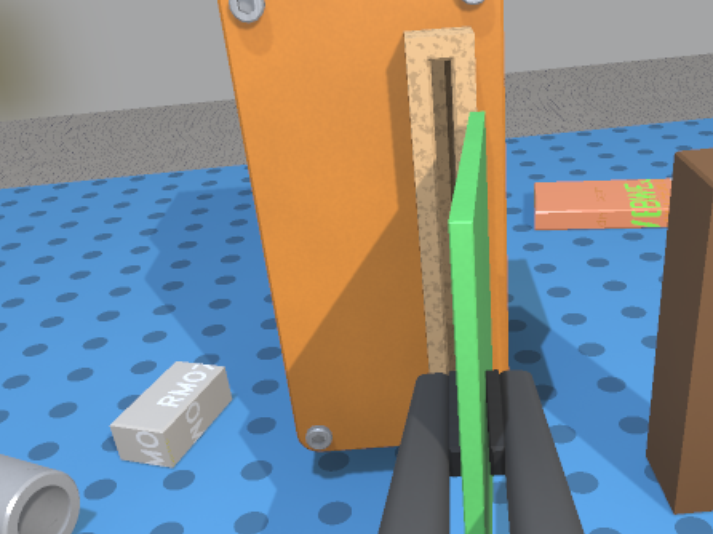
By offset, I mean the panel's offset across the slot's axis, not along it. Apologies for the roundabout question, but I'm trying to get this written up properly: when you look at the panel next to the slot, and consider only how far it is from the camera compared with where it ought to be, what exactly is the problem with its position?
It's too far from the camera
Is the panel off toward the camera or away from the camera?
away from the camera
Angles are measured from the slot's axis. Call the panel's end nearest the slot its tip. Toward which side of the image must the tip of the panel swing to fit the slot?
Left
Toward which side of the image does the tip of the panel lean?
Right
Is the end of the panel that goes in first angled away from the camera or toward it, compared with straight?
away
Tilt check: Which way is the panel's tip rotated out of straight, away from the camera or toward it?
The tip is rotated 5° away from the camera.
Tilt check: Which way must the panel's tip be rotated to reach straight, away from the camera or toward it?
The tip must be rotated 5° toward the camera.
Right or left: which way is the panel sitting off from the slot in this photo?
right
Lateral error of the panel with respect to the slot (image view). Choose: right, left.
Right
